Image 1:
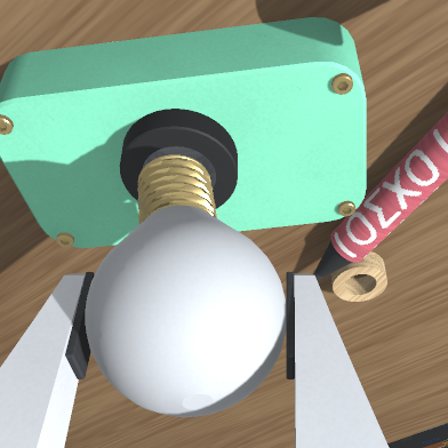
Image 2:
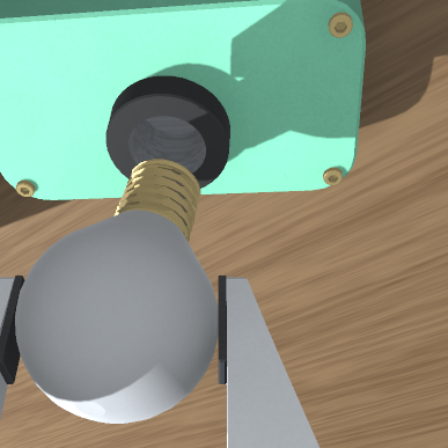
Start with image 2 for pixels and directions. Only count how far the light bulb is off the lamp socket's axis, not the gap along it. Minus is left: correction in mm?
-1.0 mm
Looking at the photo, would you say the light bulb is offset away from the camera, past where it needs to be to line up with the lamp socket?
Yes
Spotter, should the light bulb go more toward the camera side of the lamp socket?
Yes
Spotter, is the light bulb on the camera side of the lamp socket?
No
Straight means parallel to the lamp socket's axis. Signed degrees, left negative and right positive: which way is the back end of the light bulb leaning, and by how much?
-7°
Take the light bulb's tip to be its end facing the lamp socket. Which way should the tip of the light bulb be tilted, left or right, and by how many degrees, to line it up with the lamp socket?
Left, 7 degrees
